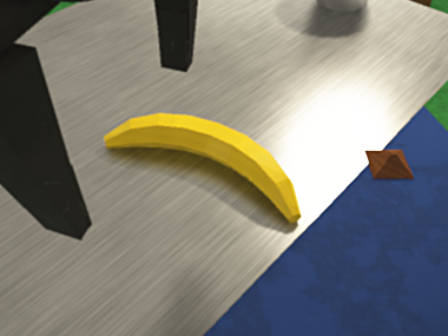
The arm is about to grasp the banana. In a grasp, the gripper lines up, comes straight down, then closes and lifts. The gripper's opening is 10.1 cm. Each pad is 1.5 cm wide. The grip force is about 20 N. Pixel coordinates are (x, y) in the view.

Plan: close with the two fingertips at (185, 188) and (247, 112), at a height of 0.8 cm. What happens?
It's held firmly, and lifts cleanly.
